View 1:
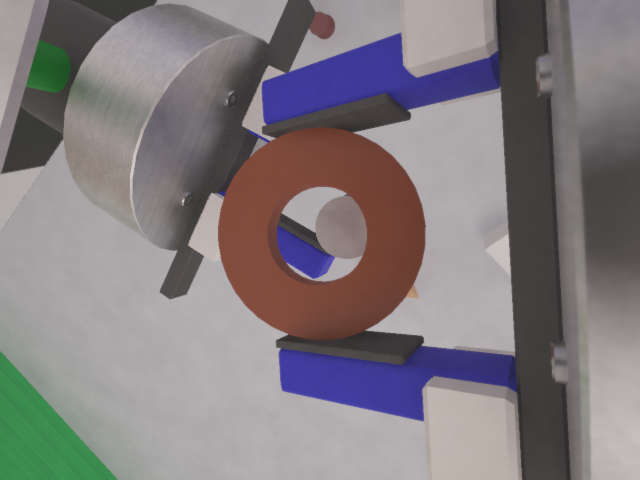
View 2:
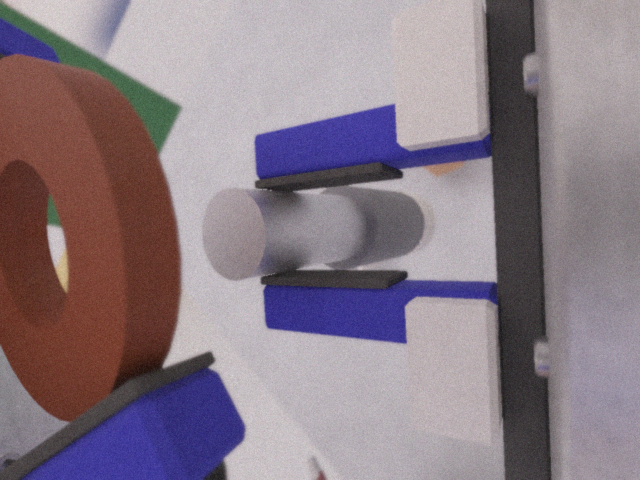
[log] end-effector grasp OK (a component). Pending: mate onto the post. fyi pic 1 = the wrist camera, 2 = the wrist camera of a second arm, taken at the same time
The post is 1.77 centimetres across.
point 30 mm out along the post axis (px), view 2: (43, 246)
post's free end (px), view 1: (346, 227)
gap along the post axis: 26 mm
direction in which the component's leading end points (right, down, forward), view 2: [0.55, -0.12, 0.83]
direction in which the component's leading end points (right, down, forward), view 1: [0.21, -0.03, 0.98]
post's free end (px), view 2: (231, 234)
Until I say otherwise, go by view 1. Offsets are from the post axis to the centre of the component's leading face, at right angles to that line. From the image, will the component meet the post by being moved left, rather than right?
No
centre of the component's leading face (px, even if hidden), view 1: (321, 234)
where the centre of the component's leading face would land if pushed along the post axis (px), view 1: (341, 226)
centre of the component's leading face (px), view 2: (81, 241)
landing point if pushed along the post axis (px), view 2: (236, 232)
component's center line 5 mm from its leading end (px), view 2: (35, 246)
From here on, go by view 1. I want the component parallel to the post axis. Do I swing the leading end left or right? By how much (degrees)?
0°
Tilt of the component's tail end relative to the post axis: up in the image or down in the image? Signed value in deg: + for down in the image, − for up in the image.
-4
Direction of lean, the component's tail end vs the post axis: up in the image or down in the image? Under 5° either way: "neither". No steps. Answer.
neither
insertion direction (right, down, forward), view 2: [0.58, -0.06, 0.82]
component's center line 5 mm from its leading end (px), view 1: (316, 234)
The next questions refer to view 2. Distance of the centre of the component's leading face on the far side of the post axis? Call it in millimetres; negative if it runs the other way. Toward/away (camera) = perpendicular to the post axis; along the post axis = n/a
-1
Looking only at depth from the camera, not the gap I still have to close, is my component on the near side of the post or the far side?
It's on the near side.
